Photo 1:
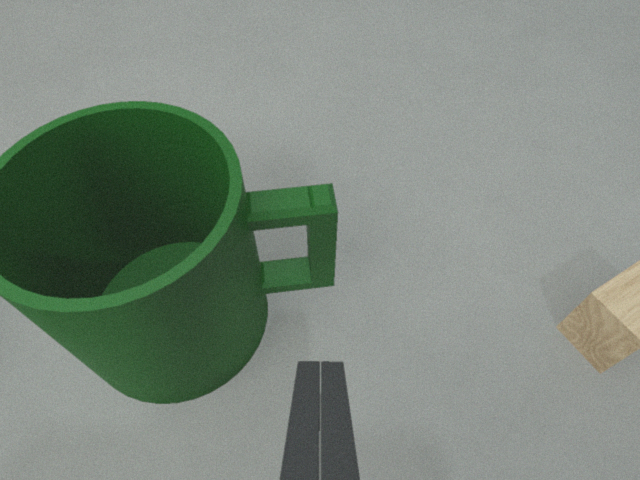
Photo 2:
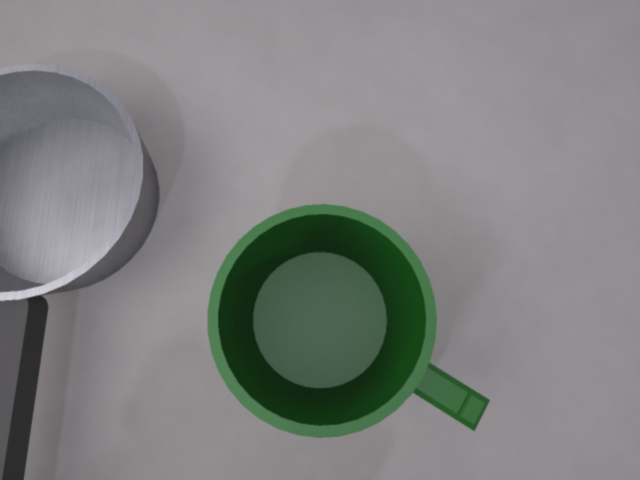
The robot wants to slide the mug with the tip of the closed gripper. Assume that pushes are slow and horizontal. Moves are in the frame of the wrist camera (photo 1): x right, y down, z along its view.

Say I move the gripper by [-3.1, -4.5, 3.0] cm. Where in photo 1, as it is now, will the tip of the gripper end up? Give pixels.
[229, 220]

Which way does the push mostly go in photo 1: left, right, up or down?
up

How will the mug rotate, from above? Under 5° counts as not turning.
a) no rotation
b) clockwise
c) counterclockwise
c

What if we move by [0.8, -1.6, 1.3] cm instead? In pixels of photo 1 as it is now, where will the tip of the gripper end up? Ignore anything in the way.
[345, 317]

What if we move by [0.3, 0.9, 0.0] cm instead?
[330, 415]
